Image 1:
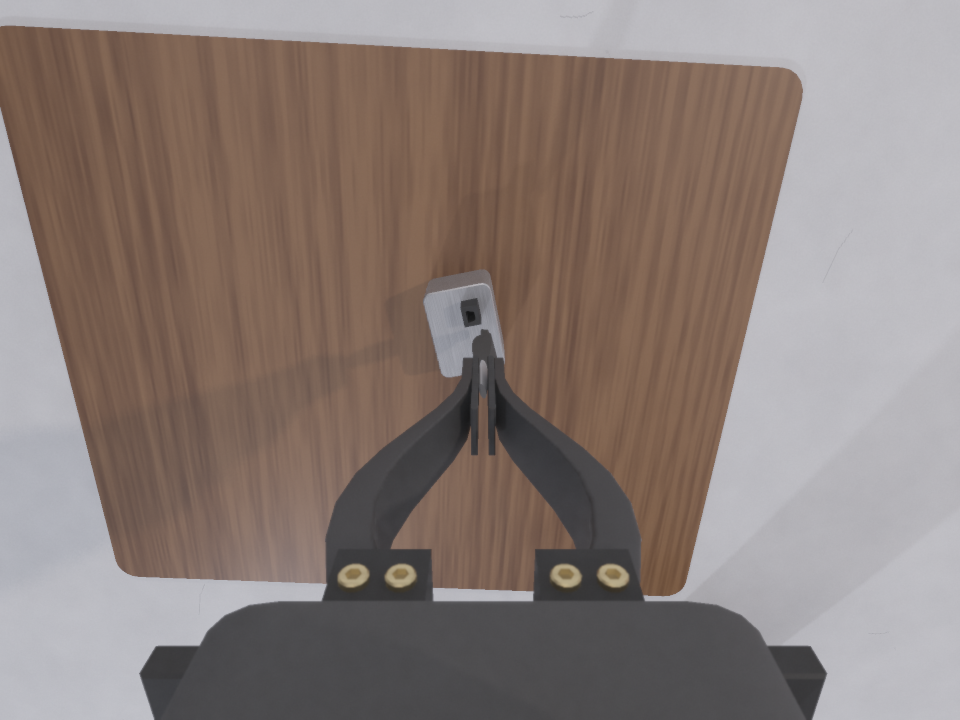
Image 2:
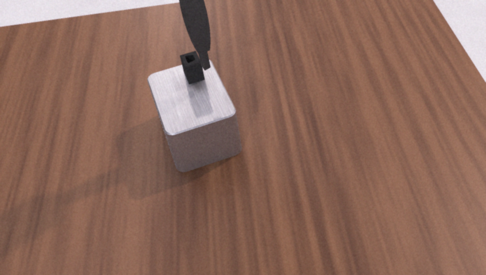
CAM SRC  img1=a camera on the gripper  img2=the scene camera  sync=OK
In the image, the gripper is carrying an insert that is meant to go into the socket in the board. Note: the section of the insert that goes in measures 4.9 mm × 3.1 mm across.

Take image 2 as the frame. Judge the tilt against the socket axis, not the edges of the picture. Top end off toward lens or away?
away
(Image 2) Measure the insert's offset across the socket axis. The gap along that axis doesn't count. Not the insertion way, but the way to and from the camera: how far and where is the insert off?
8 mm too close to the camera
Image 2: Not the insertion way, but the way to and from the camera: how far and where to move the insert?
8 mm farther from the camera
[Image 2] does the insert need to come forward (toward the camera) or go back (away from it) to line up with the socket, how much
back, 8 mm
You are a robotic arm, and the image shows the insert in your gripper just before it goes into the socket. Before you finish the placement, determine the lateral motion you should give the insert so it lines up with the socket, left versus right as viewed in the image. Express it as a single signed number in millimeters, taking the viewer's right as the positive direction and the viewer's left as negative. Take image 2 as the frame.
-6 mm
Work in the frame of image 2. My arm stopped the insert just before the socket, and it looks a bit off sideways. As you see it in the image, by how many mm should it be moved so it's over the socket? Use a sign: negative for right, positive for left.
+6 mm
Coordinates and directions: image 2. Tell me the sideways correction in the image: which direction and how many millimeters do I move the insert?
Left, 6 mm
